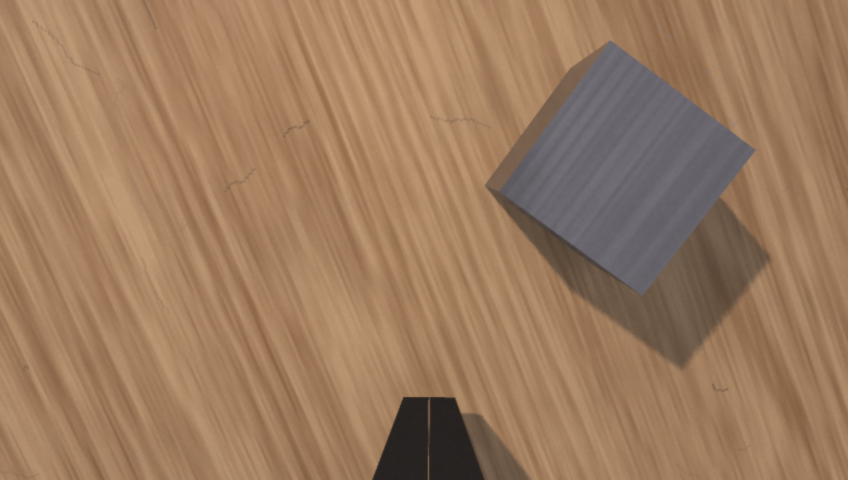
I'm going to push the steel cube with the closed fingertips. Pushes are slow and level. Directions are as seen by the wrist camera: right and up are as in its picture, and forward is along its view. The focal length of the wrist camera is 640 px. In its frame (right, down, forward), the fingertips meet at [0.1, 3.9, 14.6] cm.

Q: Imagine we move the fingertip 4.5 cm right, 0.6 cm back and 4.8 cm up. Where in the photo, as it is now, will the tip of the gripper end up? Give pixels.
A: [633, 194]

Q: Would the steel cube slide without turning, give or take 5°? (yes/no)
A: no
